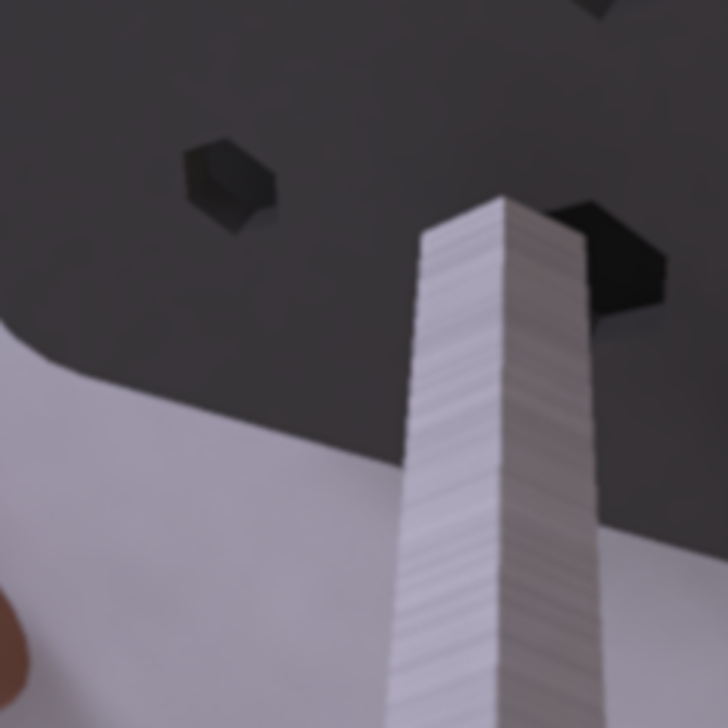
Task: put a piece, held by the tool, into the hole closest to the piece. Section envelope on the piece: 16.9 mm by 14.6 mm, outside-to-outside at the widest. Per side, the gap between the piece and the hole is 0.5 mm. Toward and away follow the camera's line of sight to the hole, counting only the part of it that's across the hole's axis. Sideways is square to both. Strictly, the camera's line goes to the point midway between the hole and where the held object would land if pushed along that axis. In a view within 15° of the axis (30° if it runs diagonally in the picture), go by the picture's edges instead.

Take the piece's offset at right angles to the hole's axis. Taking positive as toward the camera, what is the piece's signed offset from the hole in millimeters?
+4.3 mm

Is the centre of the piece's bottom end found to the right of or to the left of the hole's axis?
left

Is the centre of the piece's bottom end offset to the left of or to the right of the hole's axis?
left

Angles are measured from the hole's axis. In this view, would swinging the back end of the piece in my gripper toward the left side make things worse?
No

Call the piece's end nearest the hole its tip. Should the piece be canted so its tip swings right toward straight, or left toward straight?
Right

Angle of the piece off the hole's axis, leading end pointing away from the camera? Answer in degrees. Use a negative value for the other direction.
9

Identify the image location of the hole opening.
[588, 275]

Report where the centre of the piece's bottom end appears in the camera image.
[502, 265]

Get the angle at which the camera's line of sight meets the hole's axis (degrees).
41°

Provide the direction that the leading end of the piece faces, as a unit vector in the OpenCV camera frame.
[0.03, -0.55, 0.83]

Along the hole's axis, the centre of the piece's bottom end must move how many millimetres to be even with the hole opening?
10.3 mm

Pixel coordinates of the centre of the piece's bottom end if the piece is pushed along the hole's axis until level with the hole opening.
[541, 205]
